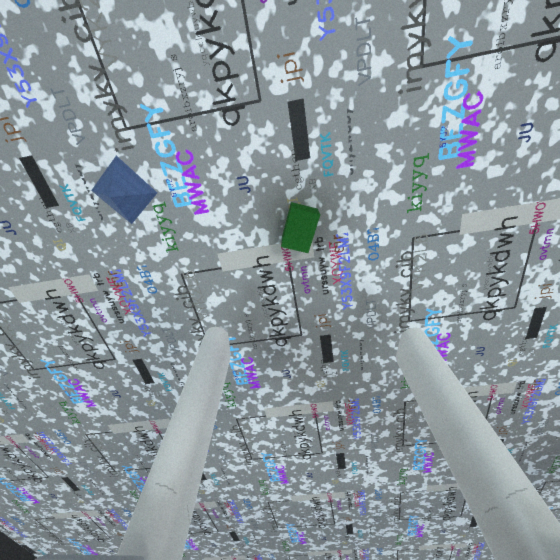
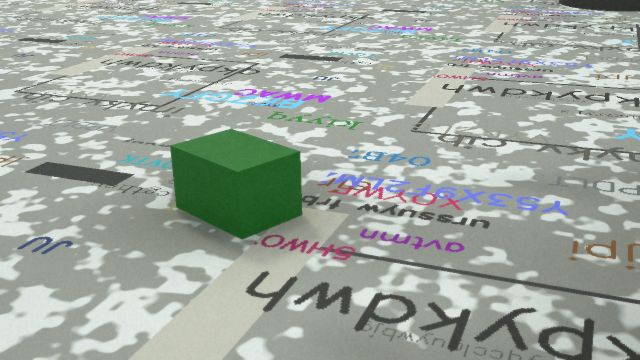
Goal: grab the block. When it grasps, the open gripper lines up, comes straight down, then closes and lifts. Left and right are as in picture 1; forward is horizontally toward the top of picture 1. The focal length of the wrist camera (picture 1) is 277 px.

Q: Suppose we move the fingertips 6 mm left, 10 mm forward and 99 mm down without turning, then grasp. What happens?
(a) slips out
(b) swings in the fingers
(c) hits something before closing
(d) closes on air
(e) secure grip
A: e
